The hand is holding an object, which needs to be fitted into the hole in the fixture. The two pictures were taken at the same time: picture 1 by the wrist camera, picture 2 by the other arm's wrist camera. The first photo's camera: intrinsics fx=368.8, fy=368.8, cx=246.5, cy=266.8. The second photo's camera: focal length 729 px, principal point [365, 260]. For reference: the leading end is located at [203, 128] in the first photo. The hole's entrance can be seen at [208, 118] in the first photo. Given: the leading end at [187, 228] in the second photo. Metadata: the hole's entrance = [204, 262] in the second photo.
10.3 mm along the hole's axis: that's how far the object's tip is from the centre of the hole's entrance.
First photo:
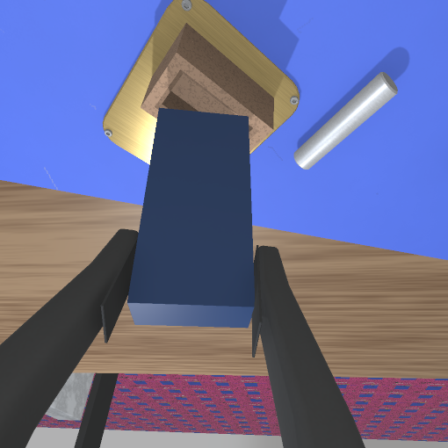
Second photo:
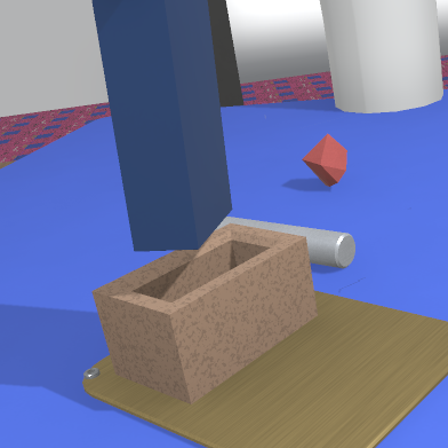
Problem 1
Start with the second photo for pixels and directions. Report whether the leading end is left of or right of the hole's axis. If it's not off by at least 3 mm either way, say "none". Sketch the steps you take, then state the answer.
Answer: Leading end at [187, 228], hole at [204, 262]
Gap along the axis ≈ 10.3 mm
Pushed straight in, it lands at [195, 264]
Its miss has a component of 9.1 px left
Scale that way ≈ 3.78 px/mm
Offset = 9.1 / 3.78 = 2.4 mm
Final answer: none
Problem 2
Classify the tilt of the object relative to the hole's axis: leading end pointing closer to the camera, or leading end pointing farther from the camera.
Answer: Closer
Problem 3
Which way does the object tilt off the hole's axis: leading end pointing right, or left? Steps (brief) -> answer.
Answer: Leading end at [187, 228]
50 mm back along its center line: [159, 31]
If it were straight, that would be at [144, 33]
The difference has a component of 15.0 px right
At about 4.28 px/mm, that's 15.0 / 4.28 = 3.5 mm
Its rear end leans asin(3.5 / 50) = 4° that way, so its leading end points left
Final answer: Left
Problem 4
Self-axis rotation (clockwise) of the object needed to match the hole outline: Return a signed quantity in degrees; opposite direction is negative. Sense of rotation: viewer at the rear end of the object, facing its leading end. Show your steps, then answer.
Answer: Across its leading end, its midline runs from [158, 230] to [217, 227]
Matched to the hole, that would run from [167, 225] to [208, 232]
So it's rolled about 33° counterclockwise
Final answer: 33
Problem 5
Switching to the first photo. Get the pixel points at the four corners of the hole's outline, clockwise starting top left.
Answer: [182, 76], [253, 130], [229, 154], [160, 106]
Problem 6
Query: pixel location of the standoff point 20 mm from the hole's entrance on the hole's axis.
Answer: [202, 148]
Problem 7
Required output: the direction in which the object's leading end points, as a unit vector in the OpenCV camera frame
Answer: [-0.02, -0.86, 0.52]
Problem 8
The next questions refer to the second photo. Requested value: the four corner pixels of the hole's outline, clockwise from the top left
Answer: [127, 285], [230, 233], [273, 241], [172, 297]
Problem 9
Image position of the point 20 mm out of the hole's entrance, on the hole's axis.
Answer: [189, 192]
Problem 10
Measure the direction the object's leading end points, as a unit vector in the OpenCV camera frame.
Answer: [0.05, 0.94, 0.33]
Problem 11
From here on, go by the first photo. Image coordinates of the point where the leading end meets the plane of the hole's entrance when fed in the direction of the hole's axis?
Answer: [206, 114]
